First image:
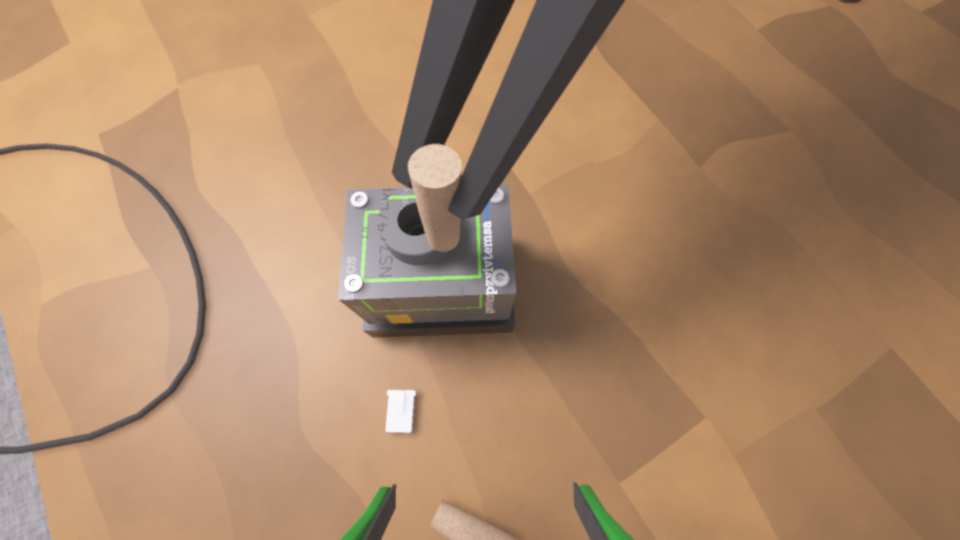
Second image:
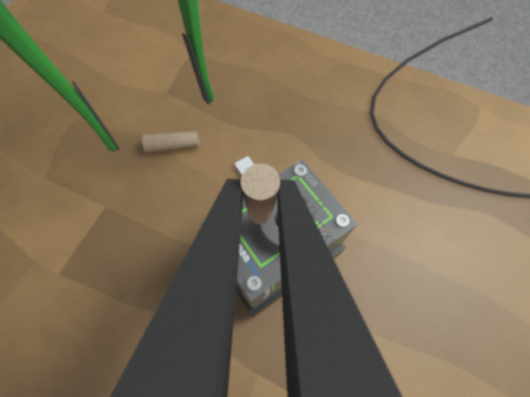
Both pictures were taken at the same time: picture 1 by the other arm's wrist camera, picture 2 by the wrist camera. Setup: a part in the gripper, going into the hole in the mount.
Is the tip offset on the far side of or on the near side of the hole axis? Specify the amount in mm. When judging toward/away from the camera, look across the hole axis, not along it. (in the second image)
far side, 0.3 mm
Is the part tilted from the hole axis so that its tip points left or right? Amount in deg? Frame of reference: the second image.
left, 1°
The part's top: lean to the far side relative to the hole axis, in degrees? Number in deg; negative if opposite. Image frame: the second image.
-4
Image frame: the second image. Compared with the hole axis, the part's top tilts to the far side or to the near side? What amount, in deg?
near side, 4°
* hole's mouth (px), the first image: (415, 219)
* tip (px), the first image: (443, 237)
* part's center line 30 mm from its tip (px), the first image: (437, 184)
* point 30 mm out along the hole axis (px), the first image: (399, 170)
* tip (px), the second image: (259, 212)
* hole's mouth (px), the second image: (289, 218)
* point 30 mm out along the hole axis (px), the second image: (294, 191)
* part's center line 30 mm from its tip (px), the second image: (260, 189)
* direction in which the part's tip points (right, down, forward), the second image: [-0.01, 0.32, 0.95]
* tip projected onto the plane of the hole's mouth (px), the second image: (260, 215)
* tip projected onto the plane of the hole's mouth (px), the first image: (444, 241)
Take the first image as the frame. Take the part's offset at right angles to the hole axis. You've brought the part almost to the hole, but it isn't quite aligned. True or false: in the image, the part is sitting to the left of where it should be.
False
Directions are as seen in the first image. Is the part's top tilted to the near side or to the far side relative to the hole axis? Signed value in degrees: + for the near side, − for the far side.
-3
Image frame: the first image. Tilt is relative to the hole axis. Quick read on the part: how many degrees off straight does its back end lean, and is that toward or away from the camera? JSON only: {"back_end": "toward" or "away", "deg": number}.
{"back_end": "away", "deg": 3}
